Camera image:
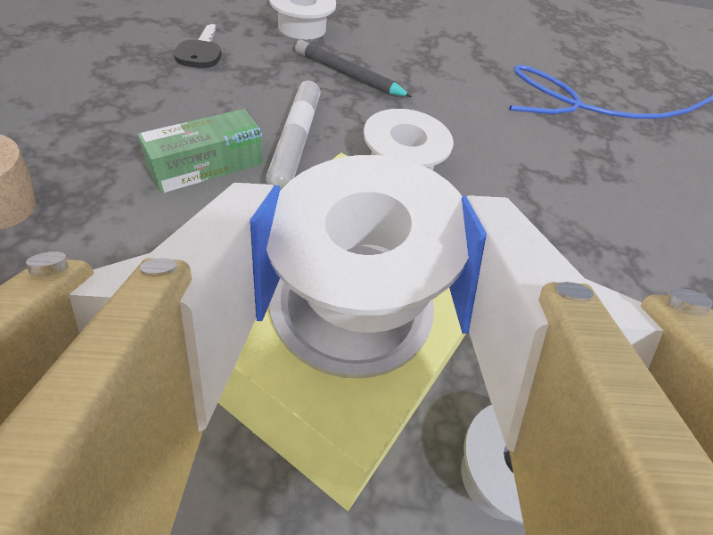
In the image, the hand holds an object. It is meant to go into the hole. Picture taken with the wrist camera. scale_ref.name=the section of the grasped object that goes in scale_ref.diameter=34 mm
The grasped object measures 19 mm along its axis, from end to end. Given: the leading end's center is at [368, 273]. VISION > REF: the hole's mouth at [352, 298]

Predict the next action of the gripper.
Swing the object's upper end 7° right, pivoting on its leading end. Move the object 2.6 mm left and 5.1 mm farther from the camera. Then push it straight in.
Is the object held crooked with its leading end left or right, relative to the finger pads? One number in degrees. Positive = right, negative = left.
2
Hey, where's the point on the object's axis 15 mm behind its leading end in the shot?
[368, 233]
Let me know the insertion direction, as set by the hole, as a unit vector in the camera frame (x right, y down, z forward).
[-0.12, 0.62, 0.78]
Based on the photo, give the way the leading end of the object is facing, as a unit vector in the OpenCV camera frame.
[0.02, 0.61, 0.79]
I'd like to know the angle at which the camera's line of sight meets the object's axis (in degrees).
37°
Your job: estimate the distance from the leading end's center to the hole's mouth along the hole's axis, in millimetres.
19.3 mm
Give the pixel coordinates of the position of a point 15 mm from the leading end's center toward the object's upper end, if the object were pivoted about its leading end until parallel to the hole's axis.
[377, 233]
